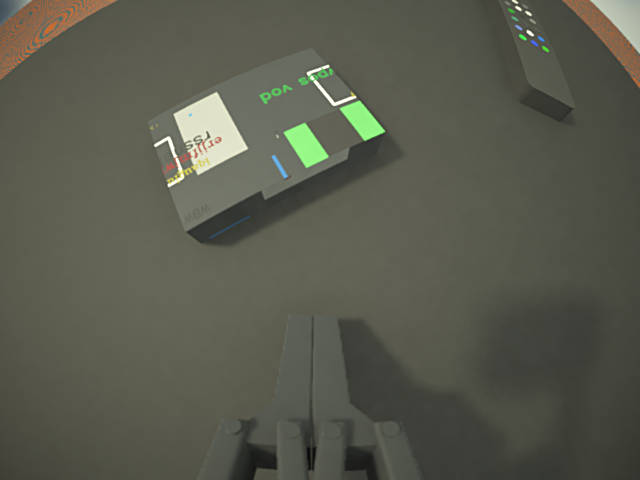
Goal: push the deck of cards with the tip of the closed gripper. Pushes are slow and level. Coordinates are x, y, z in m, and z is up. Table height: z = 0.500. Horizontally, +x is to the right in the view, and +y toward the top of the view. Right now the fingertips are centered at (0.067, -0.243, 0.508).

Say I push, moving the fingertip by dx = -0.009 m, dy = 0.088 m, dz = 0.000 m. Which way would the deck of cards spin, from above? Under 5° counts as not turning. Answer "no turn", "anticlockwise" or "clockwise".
anticlockwise

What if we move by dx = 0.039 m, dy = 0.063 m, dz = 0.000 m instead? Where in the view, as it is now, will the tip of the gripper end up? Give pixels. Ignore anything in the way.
(398, 188)
